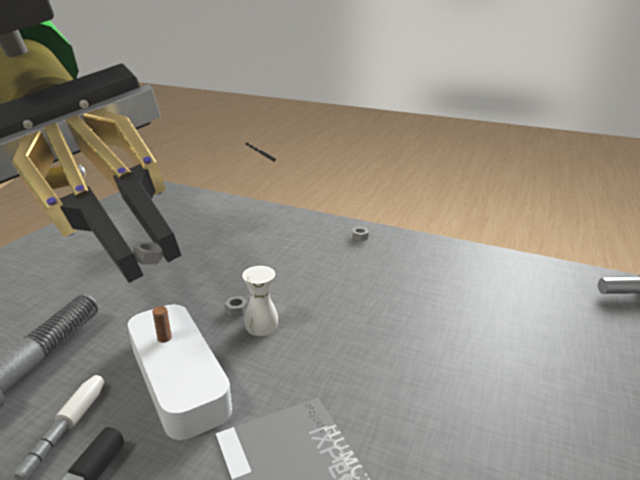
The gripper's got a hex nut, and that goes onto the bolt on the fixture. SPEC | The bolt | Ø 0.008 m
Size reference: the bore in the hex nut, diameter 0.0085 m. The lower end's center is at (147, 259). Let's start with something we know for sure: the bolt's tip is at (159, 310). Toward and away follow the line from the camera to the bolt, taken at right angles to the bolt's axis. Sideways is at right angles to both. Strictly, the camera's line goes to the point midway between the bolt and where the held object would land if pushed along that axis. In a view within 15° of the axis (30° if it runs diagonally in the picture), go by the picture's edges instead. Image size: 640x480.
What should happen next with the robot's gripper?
Tilt the hex nut's back end 16° to the left and 4° toward the viewer, pivoting on its lower end. Move the hex nut 1.7 mm to the right and 3.6 mm toward the viewer. Then guide it straight on.
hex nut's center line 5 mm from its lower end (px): (148, 250)
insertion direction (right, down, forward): [-0.01, 0.88, 0.47]
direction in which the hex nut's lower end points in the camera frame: [-0.24, 0.92, 0.31]
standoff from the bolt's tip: 29.3 mm
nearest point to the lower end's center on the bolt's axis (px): (151, 262)
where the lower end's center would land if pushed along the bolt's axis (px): (155, 307)
